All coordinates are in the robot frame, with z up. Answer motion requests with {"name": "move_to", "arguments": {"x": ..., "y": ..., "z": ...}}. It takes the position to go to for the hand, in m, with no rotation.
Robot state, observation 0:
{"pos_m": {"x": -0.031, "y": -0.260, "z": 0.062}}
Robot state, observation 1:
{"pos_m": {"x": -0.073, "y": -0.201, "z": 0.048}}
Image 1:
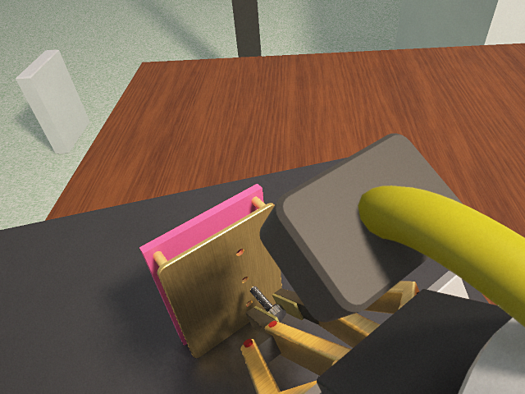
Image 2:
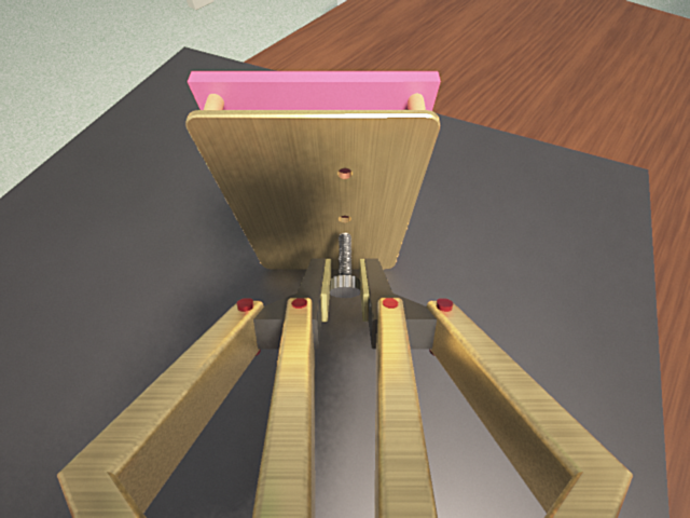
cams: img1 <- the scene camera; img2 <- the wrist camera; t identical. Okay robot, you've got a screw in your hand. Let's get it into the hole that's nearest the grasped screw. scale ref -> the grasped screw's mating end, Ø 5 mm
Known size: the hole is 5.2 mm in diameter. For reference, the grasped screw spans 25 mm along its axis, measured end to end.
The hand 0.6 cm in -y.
{"name": "move_to", "arguments": {"x": -0.073, "y": -0.207, "z": 0.048}}

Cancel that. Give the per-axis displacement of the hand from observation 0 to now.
{"x": -0.042, "y": 0.059, "z": -0.014}
